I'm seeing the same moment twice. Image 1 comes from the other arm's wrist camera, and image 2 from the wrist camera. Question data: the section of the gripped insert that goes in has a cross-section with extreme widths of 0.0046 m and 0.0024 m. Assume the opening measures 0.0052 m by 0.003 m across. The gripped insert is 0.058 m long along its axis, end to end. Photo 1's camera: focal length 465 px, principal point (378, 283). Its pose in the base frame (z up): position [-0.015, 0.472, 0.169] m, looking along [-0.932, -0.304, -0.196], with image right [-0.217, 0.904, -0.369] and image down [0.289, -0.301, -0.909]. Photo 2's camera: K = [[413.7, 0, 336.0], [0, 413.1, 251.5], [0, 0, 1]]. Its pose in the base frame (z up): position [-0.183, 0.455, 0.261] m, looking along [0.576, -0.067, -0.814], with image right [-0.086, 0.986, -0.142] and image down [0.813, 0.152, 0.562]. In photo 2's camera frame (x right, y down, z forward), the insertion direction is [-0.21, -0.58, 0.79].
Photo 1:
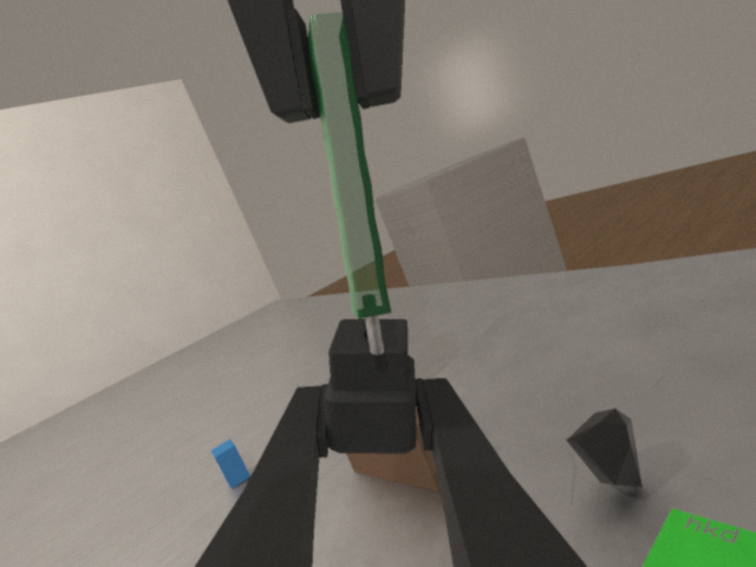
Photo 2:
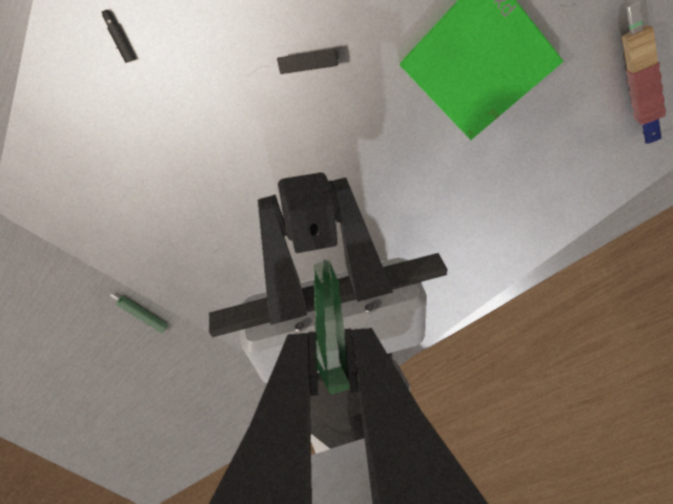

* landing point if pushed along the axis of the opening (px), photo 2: (324, 260)
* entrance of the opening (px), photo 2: (314, 230)

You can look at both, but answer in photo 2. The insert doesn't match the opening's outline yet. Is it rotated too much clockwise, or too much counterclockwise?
It's rotated too much counterclockwise.

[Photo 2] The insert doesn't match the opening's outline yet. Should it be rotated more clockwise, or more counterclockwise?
It should be rotated more clockwise.
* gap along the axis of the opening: 2.3 mm
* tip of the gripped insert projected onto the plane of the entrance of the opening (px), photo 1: (377, 363)
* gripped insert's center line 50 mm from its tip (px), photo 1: (332, 74)
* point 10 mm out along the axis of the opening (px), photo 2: (319, 246)
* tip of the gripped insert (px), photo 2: (325, 264)
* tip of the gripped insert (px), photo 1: (377, 351)

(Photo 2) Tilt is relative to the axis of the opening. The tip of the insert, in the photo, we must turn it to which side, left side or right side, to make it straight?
left

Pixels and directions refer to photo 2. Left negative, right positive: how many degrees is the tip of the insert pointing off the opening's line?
6°
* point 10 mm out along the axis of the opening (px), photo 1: (369, 289)
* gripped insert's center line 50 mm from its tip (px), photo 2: (332, 355)

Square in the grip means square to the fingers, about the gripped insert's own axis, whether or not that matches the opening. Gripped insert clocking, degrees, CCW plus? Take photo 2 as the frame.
+17°

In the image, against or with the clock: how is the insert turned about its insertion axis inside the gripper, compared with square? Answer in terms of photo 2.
against the clock
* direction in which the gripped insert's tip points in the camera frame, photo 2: [-0.06, -0.45, 0.89]

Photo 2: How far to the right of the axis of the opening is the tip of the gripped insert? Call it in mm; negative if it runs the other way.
+0.2

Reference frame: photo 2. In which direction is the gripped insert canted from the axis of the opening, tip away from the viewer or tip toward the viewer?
away

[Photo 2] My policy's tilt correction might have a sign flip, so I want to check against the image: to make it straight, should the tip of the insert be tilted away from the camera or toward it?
The tip should be tilted toward the camera.
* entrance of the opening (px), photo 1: (370, 333)

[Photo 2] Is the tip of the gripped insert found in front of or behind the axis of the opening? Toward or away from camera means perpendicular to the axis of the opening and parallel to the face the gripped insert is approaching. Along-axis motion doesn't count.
behind

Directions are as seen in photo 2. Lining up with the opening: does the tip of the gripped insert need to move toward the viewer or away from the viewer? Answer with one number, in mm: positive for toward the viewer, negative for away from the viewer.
+14.3
